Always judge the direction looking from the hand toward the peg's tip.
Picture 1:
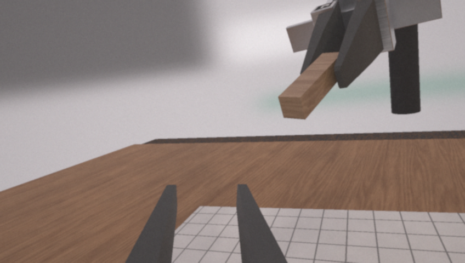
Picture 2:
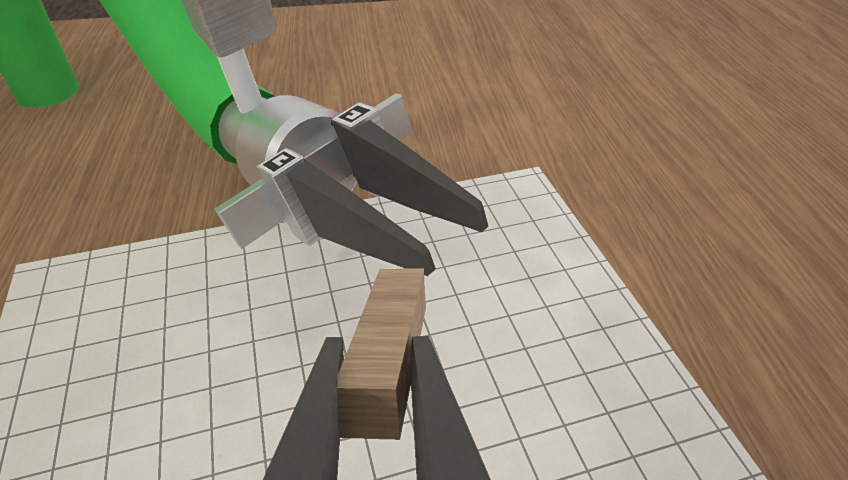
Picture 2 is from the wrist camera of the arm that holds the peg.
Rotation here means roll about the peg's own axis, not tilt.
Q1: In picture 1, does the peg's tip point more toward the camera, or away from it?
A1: toward
